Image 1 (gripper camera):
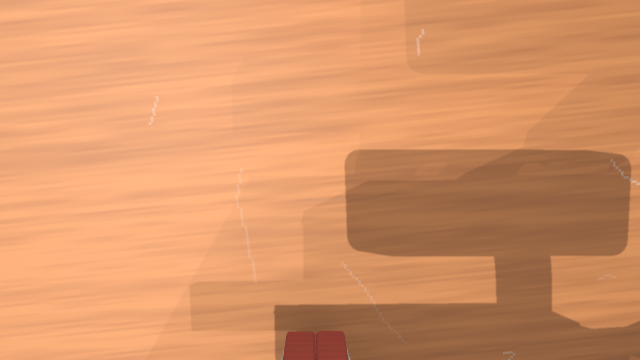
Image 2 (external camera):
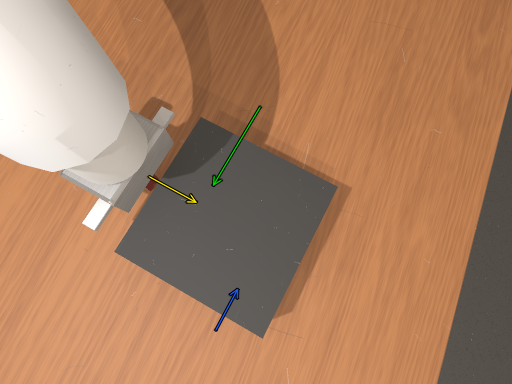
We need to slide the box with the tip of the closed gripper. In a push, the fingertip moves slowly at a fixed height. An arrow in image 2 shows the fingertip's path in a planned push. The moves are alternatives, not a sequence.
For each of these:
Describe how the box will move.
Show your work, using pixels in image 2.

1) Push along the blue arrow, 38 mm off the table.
Center of mass: [231, 224]
Path: [215, 330] to [237, 289]
Looking along the push, its line passes 33 mm right of the center of mass.
Pushing on the right turns it counterclockwise.
Answer: It slides, and turns counterclockwise by about 10° (seen from above).

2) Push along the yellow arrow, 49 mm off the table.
Center of mass: [231, 224]
Path: [149, 176] to [195, 202]
The line of the push goes through the center of mass.
That leaves almost no lever to turn it.
Answer: It slides along with almost no turn.
